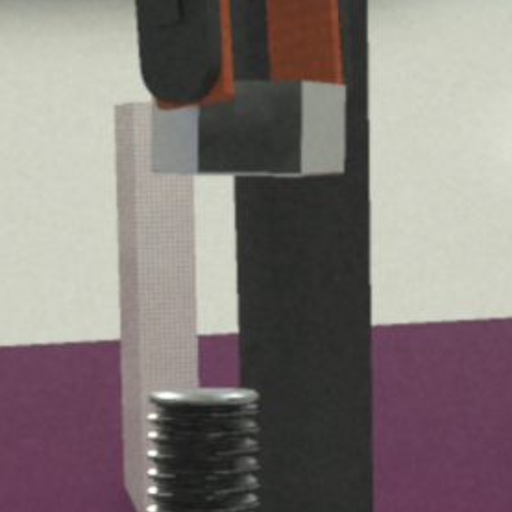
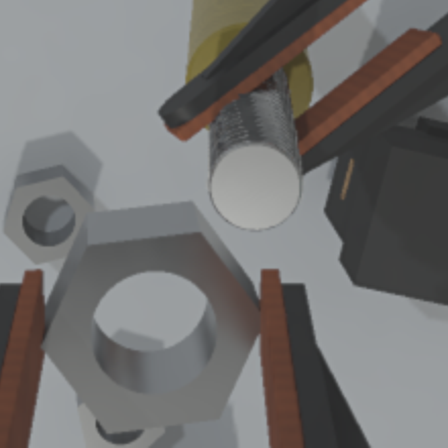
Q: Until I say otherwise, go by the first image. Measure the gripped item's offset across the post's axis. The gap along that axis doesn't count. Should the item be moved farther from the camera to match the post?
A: No

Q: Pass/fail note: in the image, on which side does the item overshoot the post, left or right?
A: Right

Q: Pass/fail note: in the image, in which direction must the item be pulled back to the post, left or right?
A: Left

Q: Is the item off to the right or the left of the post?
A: It's off to the right.

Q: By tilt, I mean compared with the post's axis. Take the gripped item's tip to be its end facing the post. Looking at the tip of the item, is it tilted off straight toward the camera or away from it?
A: Away

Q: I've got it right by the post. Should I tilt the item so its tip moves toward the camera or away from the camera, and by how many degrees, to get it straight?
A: Tip toward the camera, 8°
